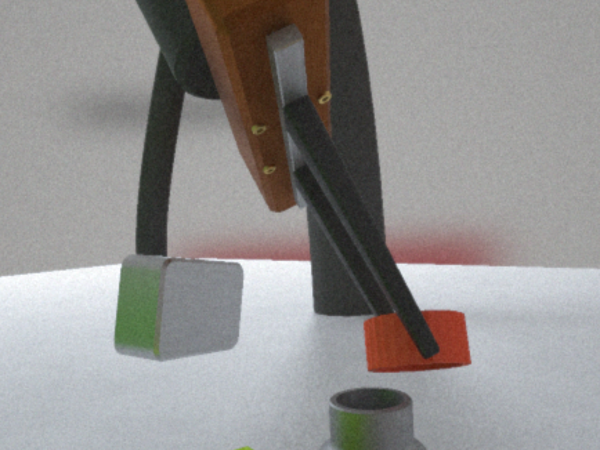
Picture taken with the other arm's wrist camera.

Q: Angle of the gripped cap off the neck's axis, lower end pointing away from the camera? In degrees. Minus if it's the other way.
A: -19
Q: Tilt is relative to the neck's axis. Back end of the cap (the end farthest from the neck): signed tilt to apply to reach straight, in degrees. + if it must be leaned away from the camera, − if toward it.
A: -19°
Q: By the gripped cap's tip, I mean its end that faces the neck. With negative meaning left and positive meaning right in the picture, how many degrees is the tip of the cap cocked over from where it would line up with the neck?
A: 3°
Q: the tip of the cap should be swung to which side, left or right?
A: left
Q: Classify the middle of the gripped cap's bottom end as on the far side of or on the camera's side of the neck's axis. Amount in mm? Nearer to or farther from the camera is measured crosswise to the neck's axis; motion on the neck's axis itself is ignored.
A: 0.5 mm to the camera's side
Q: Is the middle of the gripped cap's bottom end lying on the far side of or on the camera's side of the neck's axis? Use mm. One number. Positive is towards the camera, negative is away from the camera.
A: 0.5
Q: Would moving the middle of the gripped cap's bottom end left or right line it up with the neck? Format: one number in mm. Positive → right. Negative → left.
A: -16.0
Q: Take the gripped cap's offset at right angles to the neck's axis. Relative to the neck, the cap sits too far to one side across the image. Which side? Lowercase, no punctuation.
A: right
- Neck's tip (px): (370, 398)
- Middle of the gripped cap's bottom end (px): (418, 367)
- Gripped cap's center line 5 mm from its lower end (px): (417, 351)
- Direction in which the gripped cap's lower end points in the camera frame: [0.05, 0.95, -0.30]
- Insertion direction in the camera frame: [0.05, 1.00, 0.03]
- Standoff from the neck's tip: 10.1 mm
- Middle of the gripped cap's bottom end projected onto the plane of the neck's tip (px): (420, 398)
